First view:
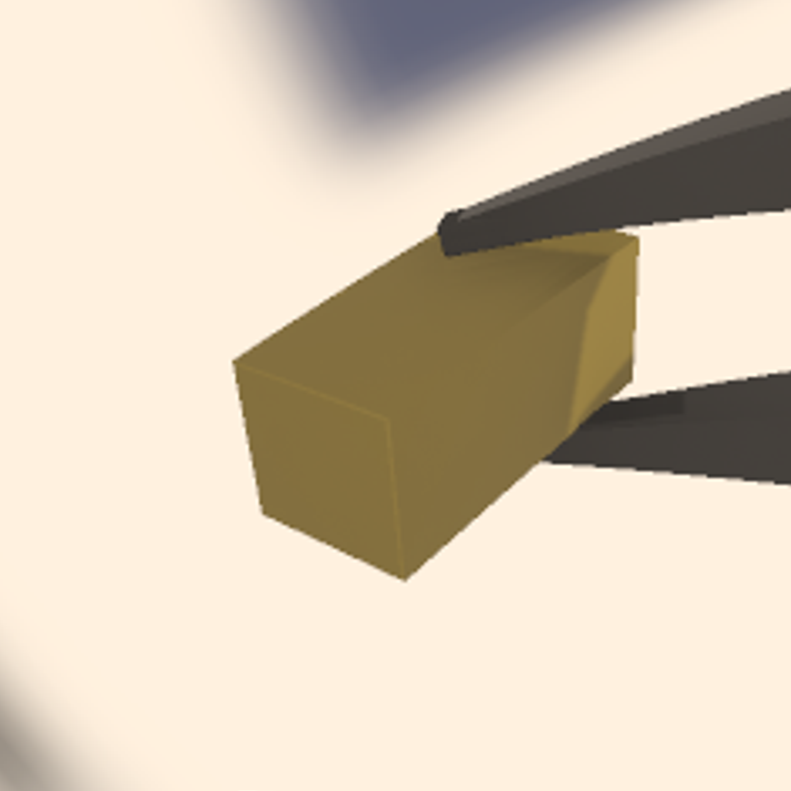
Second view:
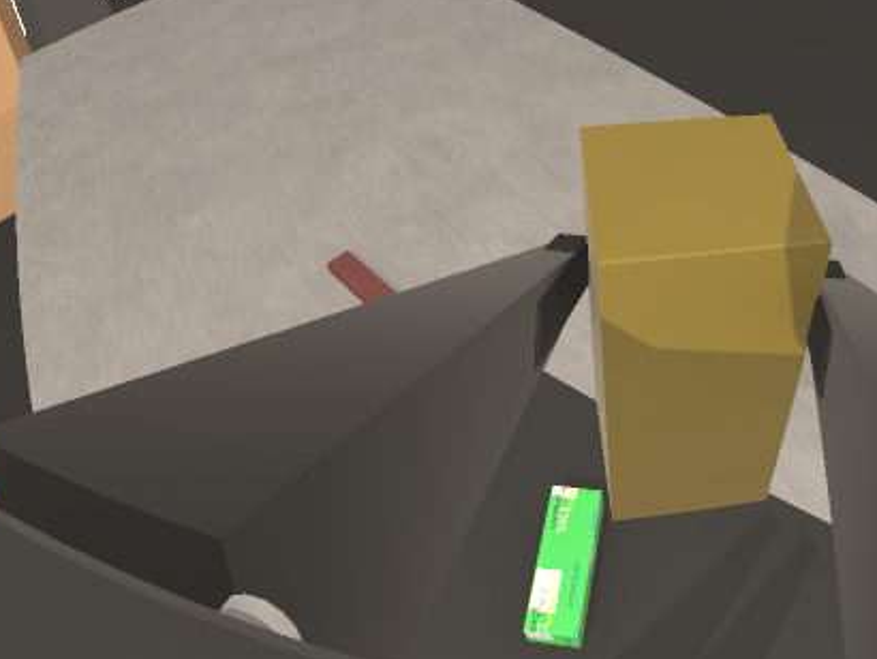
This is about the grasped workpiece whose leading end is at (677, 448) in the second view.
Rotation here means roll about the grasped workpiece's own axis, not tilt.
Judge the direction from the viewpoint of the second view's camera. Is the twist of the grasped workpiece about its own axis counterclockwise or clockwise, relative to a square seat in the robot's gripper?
Counterclockwise
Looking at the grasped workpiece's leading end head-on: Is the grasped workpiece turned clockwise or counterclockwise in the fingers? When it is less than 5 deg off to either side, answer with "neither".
Clockwise
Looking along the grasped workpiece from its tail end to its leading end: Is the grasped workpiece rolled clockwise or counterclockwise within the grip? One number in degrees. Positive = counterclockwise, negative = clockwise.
16
